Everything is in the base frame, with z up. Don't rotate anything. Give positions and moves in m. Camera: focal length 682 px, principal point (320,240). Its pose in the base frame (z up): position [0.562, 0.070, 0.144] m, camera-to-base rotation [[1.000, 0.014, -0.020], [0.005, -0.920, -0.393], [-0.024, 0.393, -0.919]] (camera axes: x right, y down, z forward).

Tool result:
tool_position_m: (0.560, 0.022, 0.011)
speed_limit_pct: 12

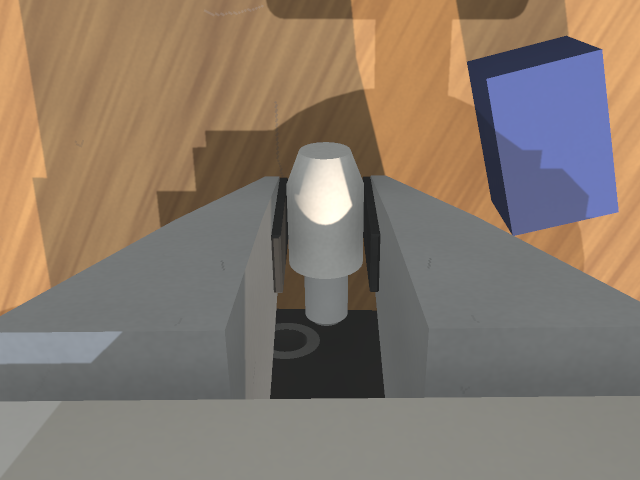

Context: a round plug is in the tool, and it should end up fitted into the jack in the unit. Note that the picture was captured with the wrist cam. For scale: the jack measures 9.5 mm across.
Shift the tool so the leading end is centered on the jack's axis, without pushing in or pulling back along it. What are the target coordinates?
(0.551, 0.022, 0.010)

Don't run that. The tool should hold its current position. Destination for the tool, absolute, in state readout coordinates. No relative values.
(0.560, 0.022, 0.011)
